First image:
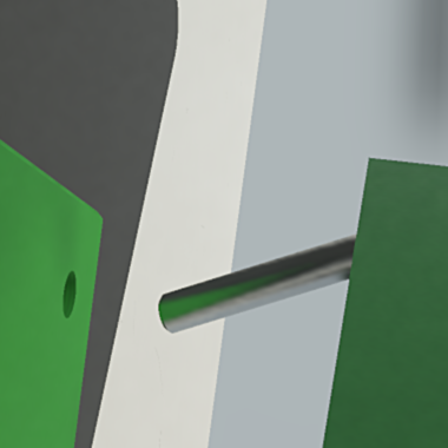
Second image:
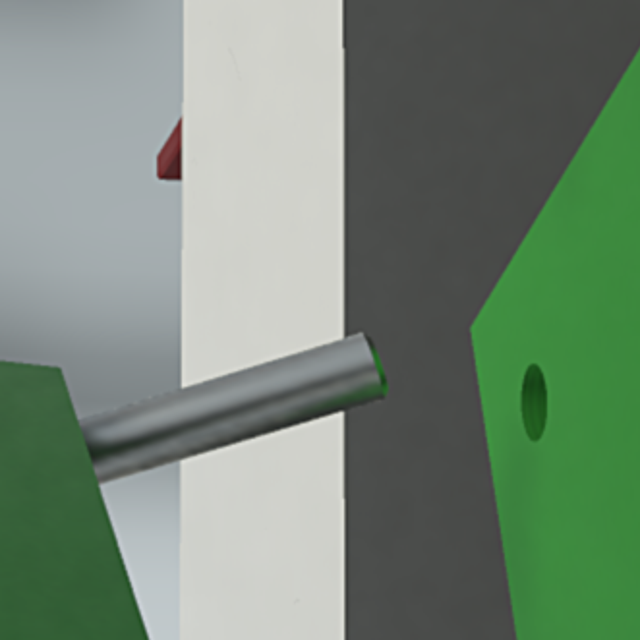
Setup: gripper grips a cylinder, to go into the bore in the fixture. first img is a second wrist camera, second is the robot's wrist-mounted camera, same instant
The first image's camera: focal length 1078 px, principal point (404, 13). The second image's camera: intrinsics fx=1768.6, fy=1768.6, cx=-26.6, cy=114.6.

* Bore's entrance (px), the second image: (534, 402)
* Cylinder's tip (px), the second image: (379, 363)
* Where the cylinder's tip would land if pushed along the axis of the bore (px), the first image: (71, 311)
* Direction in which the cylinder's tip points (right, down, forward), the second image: [0.95, -0.31, -0.10]
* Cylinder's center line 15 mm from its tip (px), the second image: (178, 425)

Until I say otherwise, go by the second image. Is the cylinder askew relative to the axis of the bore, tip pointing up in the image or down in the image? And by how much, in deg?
19° up

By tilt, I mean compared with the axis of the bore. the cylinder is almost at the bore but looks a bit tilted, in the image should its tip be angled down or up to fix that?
its tip should be angled down.
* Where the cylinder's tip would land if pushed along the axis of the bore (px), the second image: (538, 369)
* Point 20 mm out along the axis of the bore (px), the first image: (235, 300)

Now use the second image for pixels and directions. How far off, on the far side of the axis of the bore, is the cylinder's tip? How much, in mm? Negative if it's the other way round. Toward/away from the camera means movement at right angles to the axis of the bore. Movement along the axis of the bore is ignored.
-0.9

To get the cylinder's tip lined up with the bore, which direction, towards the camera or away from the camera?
Away
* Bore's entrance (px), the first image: (69, 294)

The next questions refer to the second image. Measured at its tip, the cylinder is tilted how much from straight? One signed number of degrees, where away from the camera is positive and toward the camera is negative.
-10°
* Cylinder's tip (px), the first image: (165, 314)
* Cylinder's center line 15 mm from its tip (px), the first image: (279, 279)
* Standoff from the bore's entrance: 11.4 mm
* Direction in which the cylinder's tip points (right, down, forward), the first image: [-0.95, 0.31, 0.09]

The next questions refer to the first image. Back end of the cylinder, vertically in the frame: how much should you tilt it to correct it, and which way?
18°, down

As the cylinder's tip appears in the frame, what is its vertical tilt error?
Tip tilted down
